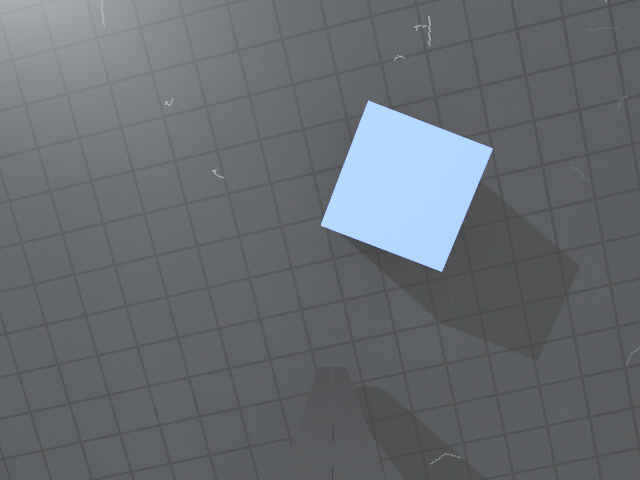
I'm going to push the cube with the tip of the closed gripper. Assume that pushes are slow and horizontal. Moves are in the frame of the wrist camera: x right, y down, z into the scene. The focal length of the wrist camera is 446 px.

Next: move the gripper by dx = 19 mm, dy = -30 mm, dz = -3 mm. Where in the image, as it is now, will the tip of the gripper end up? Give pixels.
[428, 230]

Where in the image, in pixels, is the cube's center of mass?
[396, 188]

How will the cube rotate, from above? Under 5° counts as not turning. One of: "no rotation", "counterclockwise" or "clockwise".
counterclockwise

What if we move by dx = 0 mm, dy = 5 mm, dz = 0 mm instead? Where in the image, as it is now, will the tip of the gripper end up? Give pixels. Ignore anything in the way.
[332, 401]

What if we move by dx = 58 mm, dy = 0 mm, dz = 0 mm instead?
[614, 376]
